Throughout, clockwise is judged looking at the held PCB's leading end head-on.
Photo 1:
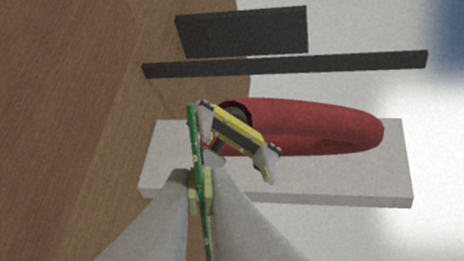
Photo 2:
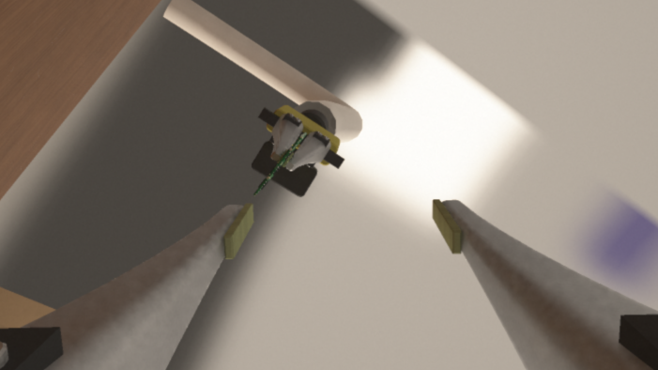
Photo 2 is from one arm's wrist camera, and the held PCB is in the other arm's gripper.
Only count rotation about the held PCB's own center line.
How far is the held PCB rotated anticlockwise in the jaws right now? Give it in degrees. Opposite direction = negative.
-6

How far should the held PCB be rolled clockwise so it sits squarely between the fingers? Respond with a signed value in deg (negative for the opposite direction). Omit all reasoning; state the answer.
-6
